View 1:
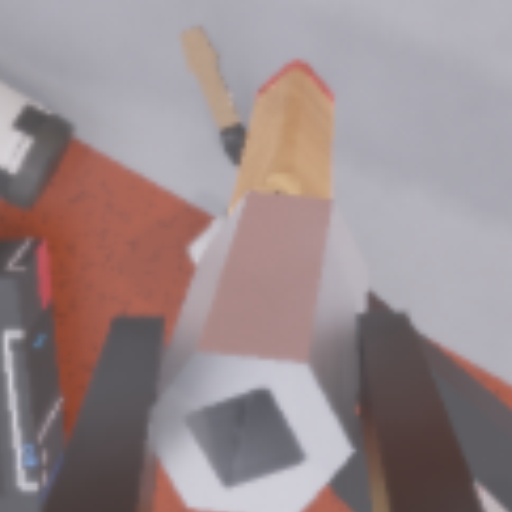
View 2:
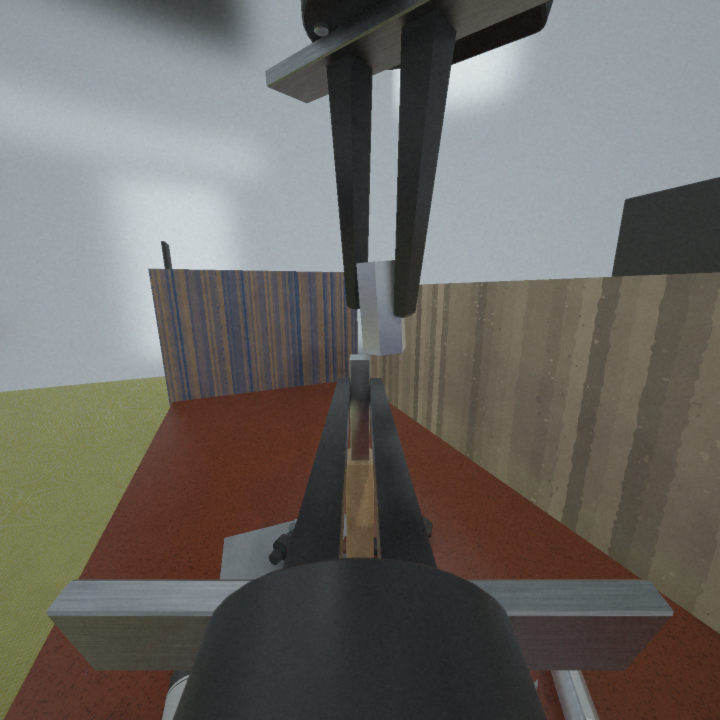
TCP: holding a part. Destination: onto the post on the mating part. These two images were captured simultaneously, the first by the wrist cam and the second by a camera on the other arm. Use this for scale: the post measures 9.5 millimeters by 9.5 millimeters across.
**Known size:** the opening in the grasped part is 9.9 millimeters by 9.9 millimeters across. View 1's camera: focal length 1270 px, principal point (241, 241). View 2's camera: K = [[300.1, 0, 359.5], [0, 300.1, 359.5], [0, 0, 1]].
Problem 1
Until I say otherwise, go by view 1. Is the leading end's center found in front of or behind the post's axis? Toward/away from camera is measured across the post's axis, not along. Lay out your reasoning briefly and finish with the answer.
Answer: View 1: leading end at (285, 260), post at (260, 358)
View 2: leading end at (384, 350), post at (359, 357)
Let g be the gap along the axis, d the offset away from view 1's camera, and s the offset to the right in view 1
s ≈ 1.7 mm
In view 1 it looks -13.1 mm out along the axis: 0.46 g + 0.89 d - 0.01 s = -13.1
In view 2 it looks 3.3 mm out along the axis: 0.97 g - 0.18 d - 0.19 s = 3.3
Solving: g = 0.9 mm, d = -15.2 mm
Answer: In front

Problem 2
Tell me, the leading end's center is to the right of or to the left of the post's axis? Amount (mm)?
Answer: Right, 1.7 mm

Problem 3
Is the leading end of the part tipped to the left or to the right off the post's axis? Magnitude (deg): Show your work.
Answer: Leading end at (285, 260)
30 mm back along its center line: (258, 378)
If it were straight, that would be at (273, 365)
The difference has a component of 12.7 px to the left
At about 9.1 px/mm, that's 12.7 / 9.1 = 1.4 mm
Its rear end leans asin(1.4 / 30) = 3° that way, so its leading end points to the right
Answer: Right, 3°

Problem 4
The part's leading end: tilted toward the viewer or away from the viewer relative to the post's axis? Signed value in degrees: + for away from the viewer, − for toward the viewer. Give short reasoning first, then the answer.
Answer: Leading end at (285, 260)
30 mm back along its center line: (258, 378)
If it were straight, that would be at (273, 365)
The difference has a component of 15.3 px away from the viewer
At about 8.09 px/mm, that's 15.3 / 8.09 = 1.9 mm
Its rear end leans asin(1.9 / 30) = 4° that way, so its leading end points toward the viewer
Answer: -4

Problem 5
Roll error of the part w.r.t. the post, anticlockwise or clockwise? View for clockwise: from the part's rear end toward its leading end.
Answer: Clockwise

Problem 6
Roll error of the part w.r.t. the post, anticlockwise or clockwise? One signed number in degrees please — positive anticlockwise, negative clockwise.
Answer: -15
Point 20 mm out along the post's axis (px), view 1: (250, 432)
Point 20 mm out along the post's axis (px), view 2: (359, 314)
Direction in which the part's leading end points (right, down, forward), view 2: [0.08, 0.96, 0.28]
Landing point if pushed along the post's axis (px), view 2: (384, 352)
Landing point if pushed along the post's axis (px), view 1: (285, 257)
